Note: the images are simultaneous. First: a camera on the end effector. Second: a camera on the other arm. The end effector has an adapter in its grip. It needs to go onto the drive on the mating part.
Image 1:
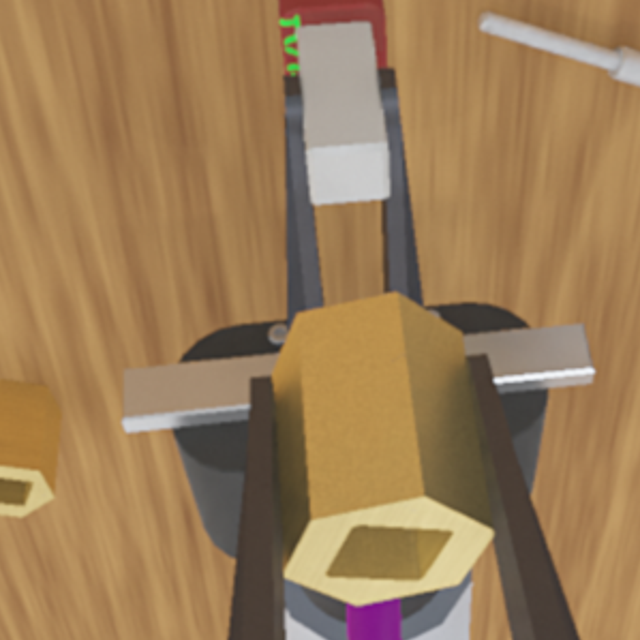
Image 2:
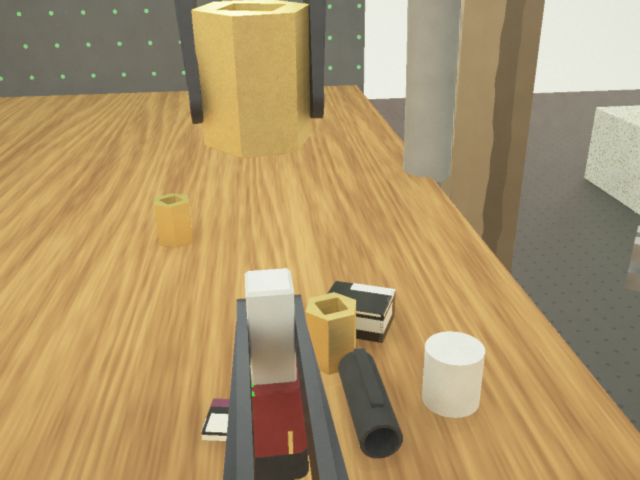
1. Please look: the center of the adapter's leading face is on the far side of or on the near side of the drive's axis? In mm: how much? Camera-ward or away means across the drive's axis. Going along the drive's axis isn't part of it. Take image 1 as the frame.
near side, 4.6 mm
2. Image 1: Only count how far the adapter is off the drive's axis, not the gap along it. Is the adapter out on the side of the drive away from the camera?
No
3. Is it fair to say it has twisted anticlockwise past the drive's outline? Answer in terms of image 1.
No
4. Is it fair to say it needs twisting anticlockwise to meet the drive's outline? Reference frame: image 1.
Yes
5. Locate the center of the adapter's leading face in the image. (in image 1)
[366, 351]
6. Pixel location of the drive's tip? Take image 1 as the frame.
[349, 178]
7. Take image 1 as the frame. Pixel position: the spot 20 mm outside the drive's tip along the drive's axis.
[360, 274]
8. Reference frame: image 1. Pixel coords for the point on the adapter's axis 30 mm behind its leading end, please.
[387, 545]
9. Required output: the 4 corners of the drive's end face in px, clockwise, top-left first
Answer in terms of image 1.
[313, 157], [382, 151], [384, 198], [317, 204]
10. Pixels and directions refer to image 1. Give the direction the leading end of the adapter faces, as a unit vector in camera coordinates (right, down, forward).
[-0.14, -0.75, 0.64]
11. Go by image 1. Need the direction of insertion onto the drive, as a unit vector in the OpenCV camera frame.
[-0.14, -0.75, 0.64]
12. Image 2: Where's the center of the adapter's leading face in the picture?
[259, 140]
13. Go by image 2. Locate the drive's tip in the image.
[268, 279]
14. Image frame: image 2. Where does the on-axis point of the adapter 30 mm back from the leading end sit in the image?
[252, 12]
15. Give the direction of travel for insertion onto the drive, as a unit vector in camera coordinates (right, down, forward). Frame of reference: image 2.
[0.01, 0.88, 0.47]
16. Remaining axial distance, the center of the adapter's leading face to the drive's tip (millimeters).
37.7 mm
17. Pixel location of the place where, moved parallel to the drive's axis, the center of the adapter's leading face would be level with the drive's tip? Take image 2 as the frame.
[266, 271]
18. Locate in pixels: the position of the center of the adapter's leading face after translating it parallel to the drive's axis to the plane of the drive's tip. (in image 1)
[345, 158]
